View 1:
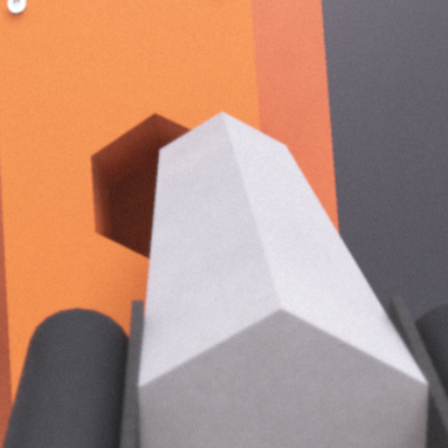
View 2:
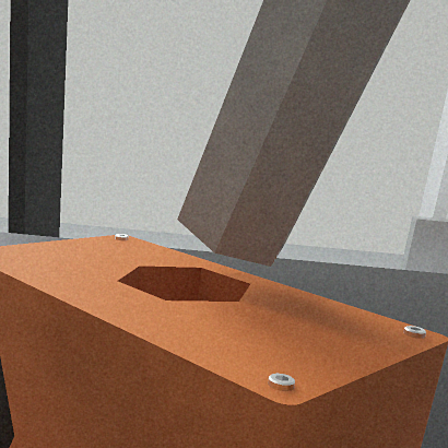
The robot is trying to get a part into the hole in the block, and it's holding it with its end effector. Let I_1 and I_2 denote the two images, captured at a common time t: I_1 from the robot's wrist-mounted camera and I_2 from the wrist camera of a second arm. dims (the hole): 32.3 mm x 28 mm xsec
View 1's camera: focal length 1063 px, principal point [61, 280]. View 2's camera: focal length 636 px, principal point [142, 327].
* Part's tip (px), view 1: [222, 182]
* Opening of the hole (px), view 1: [159, 189]
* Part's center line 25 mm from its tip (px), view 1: [228, 211]
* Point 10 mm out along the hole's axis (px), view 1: [157, 181]
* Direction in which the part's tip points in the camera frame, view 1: [0.10, -0.28, 0.95]
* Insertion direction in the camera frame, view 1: [0.13, 0.07, 0.99]
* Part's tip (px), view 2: [231, 233]
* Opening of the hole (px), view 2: [185, 282]
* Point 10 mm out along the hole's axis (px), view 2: [190, 240]
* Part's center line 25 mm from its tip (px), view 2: [276, 134]
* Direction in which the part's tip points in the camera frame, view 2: [-0.31, 0.77, 0.56]
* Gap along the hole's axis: 10.9 mm
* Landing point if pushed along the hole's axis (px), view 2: [225, 277]
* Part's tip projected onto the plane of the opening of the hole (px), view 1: [221, 191]

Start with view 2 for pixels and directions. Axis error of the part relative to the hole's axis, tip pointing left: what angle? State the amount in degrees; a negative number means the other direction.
15

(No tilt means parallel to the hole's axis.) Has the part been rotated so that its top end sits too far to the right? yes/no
yes

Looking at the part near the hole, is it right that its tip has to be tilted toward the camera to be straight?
Yes

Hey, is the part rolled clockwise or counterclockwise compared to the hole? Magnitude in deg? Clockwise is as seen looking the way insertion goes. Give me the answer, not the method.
3 degrees clockwise

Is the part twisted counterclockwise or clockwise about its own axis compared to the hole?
Clockwise

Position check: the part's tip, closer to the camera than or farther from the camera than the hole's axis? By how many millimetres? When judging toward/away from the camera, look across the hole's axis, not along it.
8.6 mm farther

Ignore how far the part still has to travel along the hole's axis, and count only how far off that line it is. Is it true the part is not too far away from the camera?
No

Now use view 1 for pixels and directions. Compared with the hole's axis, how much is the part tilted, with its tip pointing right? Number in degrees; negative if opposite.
-1

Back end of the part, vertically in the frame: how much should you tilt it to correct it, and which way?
21°, up

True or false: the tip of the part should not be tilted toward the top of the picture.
True
